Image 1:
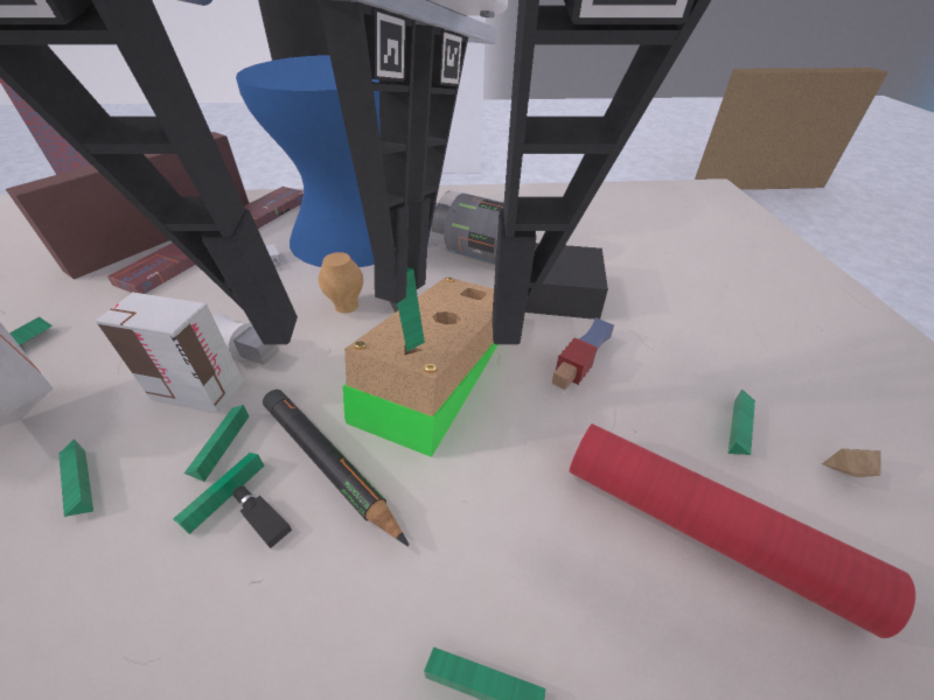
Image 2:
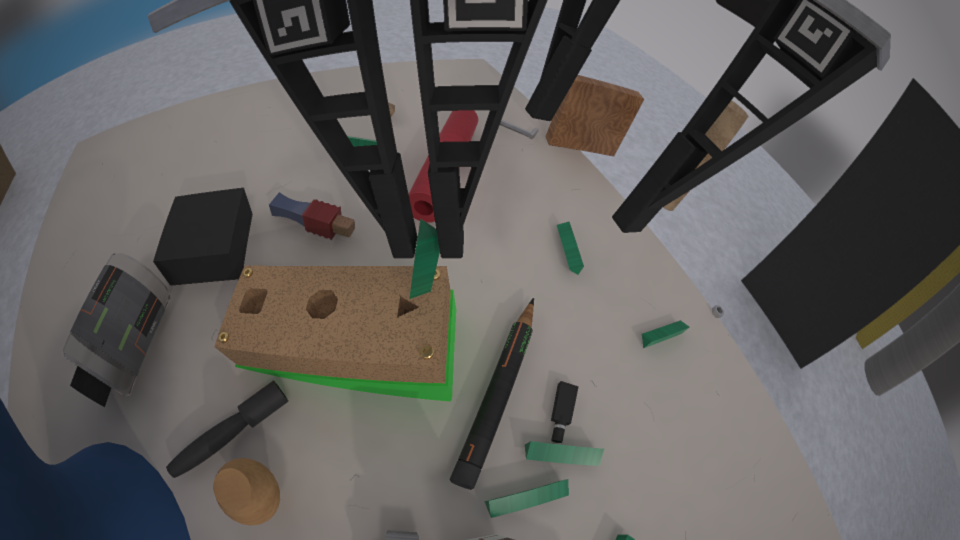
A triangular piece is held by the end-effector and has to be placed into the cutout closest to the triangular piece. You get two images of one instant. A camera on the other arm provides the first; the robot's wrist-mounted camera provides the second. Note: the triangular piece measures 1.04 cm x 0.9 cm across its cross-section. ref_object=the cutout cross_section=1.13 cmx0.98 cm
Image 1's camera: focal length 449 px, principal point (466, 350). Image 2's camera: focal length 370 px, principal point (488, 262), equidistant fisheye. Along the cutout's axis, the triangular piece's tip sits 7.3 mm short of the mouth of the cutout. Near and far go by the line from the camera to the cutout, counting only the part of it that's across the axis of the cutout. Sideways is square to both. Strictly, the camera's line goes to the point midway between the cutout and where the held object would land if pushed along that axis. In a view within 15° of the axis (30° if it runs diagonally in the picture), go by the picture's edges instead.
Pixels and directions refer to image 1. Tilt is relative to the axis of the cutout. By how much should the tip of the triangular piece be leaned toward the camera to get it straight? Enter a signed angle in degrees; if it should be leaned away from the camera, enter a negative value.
11°

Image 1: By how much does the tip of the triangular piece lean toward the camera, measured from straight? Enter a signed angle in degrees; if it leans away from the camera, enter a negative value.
-11°

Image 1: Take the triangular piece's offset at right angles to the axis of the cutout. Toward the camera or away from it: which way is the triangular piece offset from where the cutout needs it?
Toward

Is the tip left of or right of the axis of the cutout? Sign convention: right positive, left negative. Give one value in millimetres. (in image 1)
+0.6

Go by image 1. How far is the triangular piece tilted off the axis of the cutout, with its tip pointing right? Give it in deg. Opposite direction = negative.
+10

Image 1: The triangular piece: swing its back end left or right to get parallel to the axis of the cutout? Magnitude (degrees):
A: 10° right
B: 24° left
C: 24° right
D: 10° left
A
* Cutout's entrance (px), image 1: (411, 348)
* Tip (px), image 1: (412, 344)
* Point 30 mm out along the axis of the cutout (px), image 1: (413, 295)
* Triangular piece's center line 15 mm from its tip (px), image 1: (408, 320)
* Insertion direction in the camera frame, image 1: [-0.10, 0.85, 0.51]
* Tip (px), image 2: (417, 289)
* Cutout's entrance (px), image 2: (405, 306)
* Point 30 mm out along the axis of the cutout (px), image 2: (391, 266)
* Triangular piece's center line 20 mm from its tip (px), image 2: (421, 265)
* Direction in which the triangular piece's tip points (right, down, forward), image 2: [-0.24, 0.54, 0.81]
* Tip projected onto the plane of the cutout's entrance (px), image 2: (419, 298)
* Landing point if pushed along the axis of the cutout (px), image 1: (412, 356)

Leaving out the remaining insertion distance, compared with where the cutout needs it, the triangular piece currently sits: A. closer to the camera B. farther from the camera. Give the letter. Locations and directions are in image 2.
B

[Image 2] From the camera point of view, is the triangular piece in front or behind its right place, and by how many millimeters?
Behind, 1.4 mm

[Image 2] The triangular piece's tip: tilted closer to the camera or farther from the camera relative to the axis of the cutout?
Farther

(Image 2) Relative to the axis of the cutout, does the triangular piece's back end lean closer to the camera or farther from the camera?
Closer

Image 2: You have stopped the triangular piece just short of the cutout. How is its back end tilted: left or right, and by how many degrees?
Right, 12°

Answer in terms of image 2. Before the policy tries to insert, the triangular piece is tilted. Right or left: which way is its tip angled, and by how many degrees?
Left, 12 degrees
